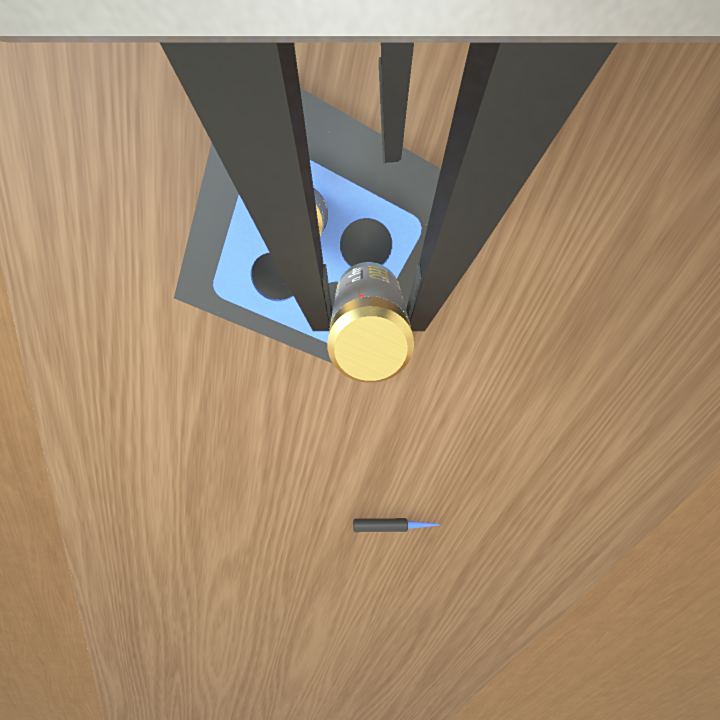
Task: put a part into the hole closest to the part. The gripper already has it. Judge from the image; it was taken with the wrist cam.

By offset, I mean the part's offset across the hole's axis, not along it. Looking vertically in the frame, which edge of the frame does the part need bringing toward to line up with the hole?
The top edge
